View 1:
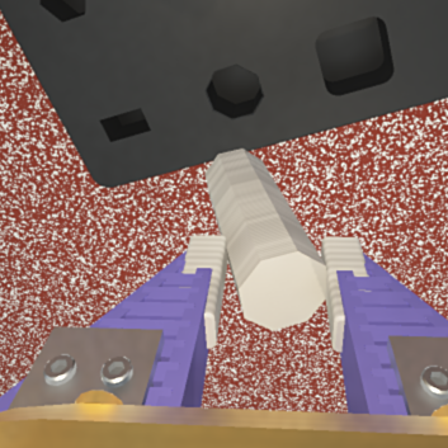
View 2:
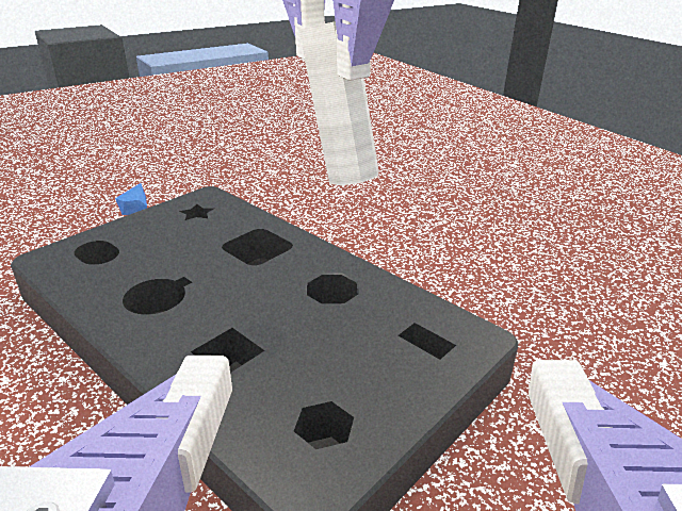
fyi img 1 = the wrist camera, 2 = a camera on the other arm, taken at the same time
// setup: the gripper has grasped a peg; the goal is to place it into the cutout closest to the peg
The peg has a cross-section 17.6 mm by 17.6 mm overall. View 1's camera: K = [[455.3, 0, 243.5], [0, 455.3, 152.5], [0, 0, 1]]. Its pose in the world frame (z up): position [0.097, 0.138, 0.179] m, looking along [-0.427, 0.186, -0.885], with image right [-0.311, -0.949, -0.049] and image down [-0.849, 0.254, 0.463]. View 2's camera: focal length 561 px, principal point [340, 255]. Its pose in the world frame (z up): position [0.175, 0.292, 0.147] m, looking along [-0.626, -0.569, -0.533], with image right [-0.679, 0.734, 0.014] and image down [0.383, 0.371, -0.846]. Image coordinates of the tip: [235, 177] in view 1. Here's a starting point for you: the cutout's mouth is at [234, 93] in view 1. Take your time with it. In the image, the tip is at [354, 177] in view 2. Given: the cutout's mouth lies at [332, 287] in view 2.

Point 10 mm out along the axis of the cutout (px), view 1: [232, 103]
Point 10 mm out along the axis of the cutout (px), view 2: [332, 266]
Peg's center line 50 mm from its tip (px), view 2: [328, 32]
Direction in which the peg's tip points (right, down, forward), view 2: [0.18, 0.91, 0.37]
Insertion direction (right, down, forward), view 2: [-0.01, 0.85, 0.53]
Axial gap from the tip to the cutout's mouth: 44 mm
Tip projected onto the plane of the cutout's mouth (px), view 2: [351, 276]
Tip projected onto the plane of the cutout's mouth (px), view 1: [243, 119]
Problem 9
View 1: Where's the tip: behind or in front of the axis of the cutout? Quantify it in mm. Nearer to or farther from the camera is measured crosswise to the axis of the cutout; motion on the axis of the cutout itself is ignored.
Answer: Behind, 10 mm
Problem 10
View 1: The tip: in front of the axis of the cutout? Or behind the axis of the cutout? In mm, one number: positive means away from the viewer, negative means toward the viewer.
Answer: 10
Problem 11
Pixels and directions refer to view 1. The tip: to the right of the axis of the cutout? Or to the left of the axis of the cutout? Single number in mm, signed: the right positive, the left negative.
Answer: 5
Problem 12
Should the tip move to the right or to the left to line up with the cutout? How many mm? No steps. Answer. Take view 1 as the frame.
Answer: Left, 5 mm
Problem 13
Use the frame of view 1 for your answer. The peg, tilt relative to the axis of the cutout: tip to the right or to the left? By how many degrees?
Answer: Left, 13 deg
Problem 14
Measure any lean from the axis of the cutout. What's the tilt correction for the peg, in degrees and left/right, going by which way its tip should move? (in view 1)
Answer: 13° right
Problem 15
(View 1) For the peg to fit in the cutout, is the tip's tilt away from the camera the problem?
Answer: Yes
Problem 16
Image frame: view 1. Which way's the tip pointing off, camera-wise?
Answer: Away from the camera.
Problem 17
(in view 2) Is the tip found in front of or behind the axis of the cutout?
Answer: Behind
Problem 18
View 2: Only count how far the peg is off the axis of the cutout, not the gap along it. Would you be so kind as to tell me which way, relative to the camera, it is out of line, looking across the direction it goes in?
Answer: Away from the camera
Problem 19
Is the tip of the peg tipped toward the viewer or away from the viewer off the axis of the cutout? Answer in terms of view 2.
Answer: Toward
